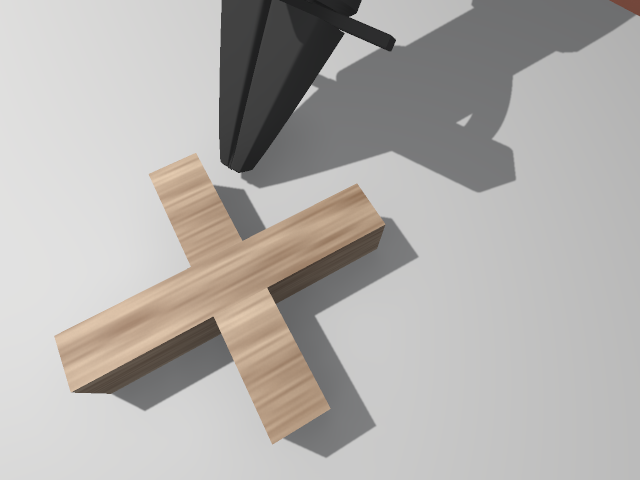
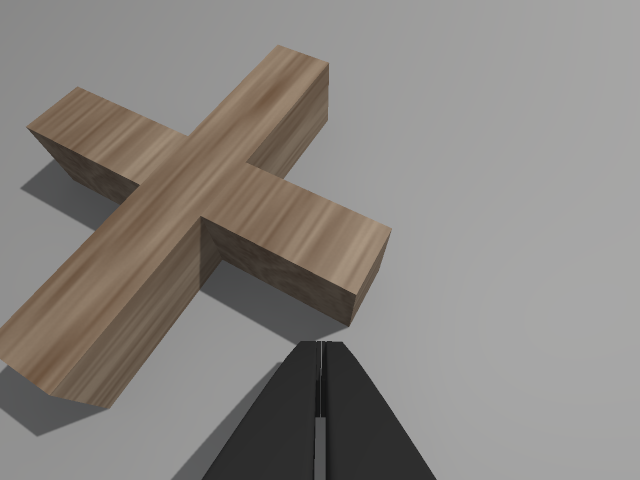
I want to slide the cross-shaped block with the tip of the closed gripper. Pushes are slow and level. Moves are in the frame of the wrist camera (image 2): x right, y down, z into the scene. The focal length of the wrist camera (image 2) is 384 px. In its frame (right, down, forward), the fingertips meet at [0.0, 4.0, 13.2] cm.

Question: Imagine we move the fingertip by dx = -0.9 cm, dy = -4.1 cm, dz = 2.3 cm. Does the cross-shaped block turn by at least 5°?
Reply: Yes
